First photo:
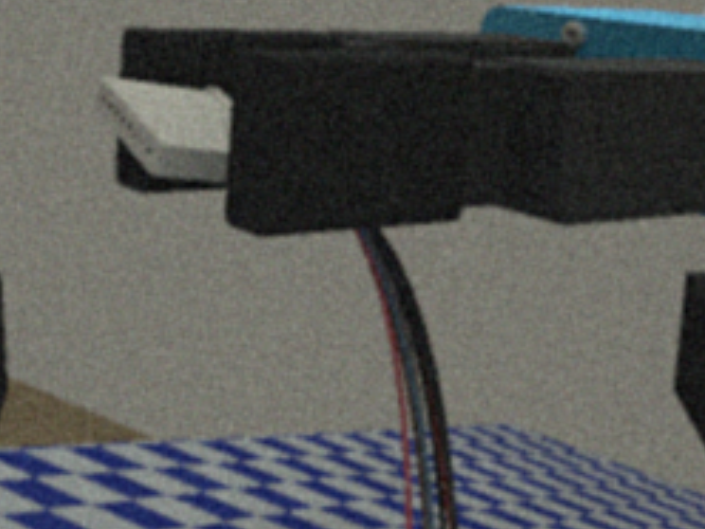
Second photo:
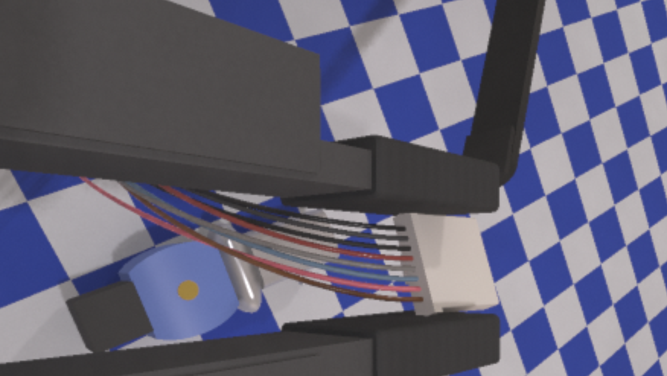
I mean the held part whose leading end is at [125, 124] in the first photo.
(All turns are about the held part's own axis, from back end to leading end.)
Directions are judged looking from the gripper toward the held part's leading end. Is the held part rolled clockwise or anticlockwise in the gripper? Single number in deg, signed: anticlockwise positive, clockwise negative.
+19
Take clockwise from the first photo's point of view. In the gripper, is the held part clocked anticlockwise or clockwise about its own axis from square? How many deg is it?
clockwise, 19°
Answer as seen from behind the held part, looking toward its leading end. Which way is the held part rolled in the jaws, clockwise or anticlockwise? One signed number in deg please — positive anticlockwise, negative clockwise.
+19
